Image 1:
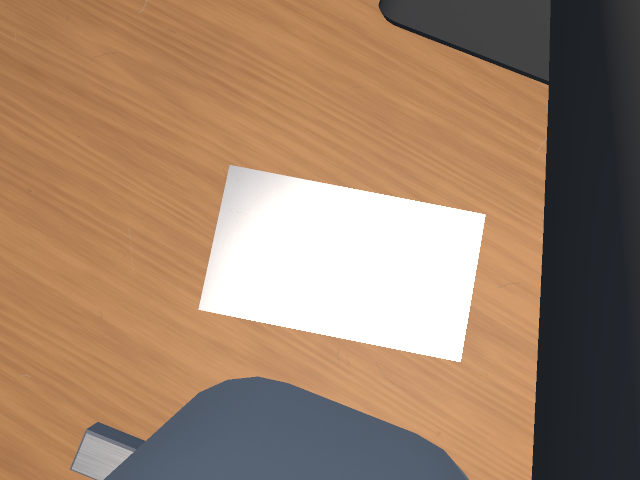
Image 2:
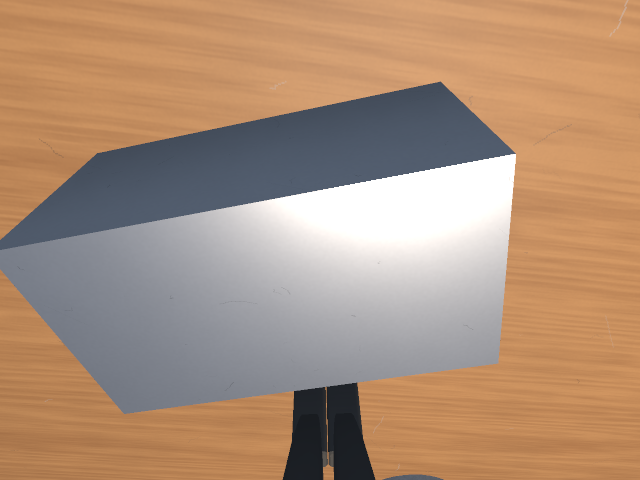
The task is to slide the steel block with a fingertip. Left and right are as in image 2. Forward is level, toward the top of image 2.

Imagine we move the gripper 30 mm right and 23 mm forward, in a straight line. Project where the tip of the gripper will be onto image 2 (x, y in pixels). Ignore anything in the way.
[430, 333]

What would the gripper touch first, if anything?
Nothing

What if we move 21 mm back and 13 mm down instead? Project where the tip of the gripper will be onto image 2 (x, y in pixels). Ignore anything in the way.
[324, 388]

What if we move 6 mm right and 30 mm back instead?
[341, 434]
